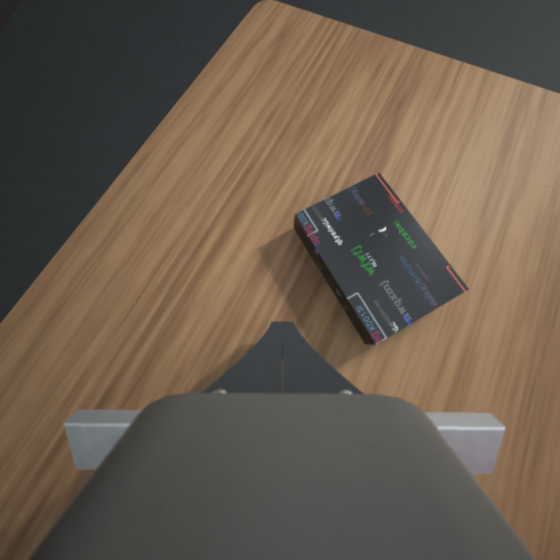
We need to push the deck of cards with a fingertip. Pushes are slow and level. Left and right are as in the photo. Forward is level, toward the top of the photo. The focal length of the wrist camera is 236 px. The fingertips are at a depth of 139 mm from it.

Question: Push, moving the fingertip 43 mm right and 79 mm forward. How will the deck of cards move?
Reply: It slides, and turns clockwise by about 40° (seen from above).
